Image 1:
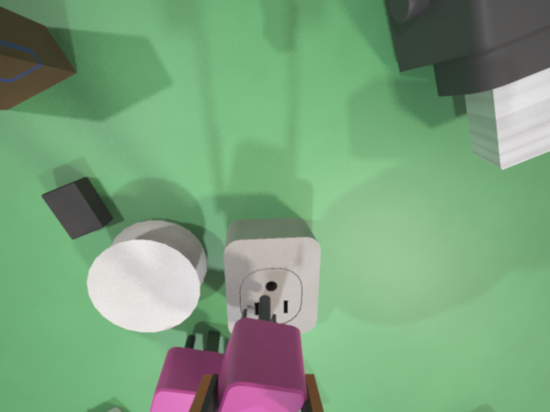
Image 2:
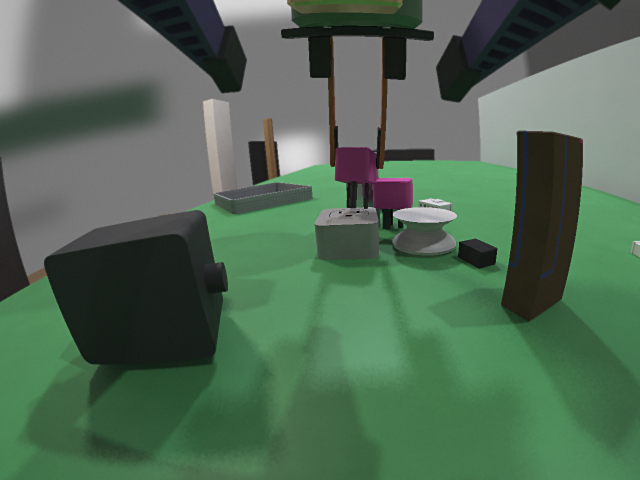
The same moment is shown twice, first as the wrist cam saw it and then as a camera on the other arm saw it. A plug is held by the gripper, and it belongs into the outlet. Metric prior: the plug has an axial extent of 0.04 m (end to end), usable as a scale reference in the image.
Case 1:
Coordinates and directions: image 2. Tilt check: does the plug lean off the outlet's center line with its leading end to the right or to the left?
Left
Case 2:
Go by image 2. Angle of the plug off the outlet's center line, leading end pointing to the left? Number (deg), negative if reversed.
6
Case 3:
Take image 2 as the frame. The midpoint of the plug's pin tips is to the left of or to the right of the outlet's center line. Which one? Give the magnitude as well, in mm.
5 mm right
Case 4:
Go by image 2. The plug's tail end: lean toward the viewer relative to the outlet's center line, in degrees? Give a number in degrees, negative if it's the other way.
-11
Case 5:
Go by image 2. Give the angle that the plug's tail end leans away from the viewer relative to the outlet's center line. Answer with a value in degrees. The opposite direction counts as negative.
11
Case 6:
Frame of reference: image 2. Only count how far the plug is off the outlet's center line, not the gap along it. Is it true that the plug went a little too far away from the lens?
Yes
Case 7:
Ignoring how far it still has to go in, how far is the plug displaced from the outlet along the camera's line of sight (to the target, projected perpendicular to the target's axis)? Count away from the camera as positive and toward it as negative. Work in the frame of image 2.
+2 mm
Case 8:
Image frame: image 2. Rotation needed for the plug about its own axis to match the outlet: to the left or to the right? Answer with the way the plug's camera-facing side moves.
Right
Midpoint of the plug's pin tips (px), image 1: (261,307)
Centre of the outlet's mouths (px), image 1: (271,297)
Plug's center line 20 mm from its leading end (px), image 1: (259,352)
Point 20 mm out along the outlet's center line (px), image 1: (276,331)
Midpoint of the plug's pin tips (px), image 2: (355,208)
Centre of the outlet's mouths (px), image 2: (348,213)
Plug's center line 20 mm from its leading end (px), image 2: (356,179)
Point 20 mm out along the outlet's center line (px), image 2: (347,185)
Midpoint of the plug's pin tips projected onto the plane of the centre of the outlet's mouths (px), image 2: (355,212)
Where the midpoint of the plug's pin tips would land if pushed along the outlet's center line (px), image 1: (261,303)
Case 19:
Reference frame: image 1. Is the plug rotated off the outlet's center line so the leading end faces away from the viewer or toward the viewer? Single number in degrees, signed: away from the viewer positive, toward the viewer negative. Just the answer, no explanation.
-11
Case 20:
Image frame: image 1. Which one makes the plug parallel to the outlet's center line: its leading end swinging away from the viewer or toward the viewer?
Away
